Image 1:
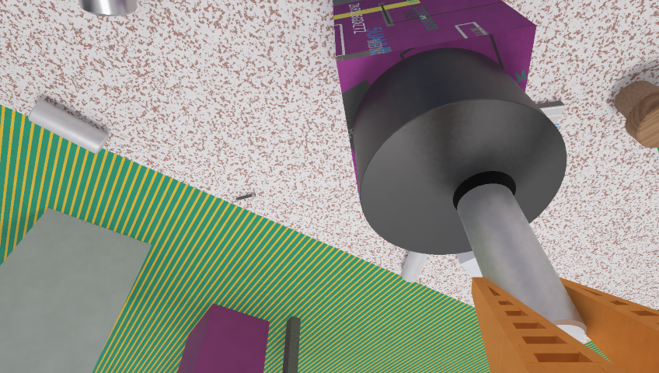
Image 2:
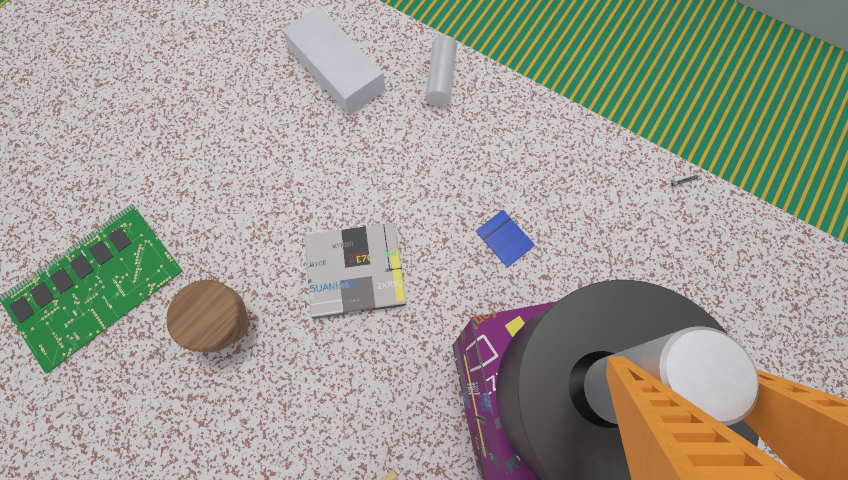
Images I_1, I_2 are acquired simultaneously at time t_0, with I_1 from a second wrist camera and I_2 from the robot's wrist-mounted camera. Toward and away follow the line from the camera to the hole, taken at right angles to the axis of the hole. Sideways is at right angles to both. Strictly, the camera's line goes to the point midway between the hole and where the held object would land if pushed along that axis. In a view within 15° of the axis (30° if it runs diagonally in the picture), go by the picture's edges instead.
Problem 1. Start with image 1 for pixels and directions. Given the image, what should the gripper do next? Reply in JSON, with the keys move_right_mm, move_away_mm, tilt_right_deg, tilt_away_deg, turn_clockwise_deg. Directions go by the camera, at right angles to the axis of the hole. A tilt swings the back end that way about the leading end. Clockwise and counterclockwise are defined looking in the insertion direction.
{"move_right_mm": 1.0, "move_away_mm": 1.1, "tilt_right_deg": 1, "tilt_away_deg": -3, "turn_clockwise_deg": 0}
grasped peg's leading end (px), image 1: [483, 201]
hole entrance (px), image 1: [484, 195]
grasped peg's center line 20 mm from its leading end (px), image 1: [505, 248]
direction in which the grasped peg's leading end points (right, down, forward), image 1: [-0.02, -0.68, 0.73]
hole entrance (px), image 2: [605, 388]
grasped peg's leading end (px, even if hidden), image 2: [615, 389]
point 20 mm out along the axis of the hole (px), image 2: [635, 387]
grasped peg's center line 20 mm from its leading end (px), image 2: [646, 384]
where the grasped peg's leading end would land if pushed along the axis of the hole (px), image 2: [610, 389]
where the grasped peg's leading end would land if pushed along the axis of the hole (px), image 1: [480, 194]
